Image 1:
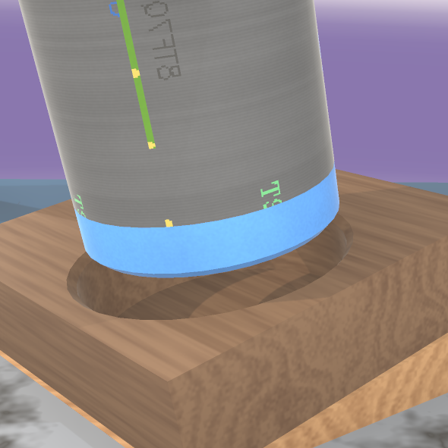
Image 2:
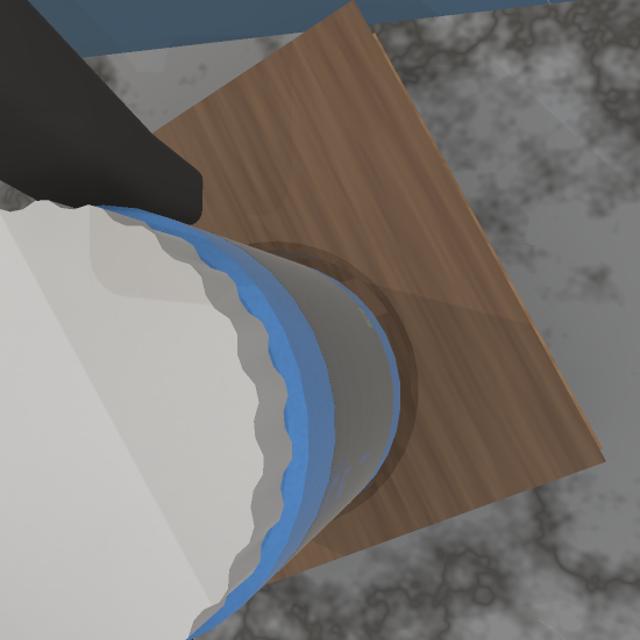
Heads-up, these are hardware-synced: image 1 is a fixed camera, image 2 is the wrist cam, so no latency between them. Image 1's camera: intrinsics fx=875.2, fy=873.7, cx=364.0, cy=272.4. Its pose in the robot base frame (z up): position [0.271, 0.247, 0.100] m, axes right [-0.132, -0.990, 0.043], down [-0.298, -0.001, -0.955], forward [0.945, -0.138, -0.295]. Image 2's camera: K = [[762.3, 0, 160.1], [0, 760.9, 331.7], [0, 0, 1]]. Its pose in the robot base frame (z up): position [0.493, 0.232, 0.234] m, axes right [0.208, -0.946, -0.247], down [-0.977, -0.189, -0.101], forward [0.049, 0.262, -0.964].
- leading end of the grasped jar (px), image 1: [215, 225]
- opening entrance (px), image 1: [212, 250]
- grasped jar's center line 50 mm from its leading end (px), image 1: [176, 28]
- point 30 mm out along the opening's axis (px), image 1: [190, 140]
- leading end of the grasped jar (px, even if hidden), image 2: [266, 391]
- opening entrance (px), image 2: [267, 385]
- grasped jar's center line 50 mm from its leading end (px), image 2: [187, 407]
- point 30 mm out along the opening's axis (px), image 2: [227, 392]
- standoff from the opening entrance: 7.3 mm
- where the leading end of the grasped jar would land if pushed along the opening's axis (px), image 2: [274, 390]
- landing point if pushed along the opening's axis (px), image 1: [220, 251]

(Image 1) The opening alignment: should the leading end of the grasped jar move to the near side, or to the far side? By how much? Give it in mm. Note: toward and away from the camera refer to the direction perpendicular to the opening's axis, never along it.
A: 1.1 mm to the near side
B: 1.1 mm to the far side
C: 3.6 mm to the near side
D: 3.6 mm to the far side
B

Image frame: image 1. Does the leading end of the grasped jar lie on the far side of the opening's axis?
no
